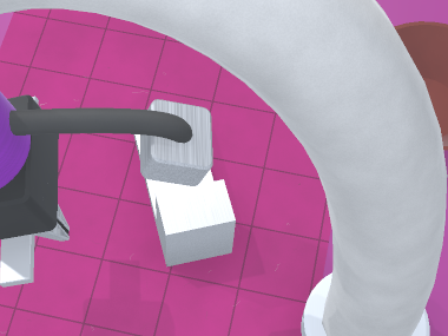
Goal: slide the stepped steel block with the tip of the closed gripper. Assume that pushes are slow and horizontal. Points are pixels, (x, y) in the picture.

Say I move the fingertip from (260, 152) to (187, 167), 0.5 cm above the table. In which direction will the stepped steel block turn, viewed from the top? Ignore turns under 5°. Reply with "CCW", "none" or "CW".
CCW
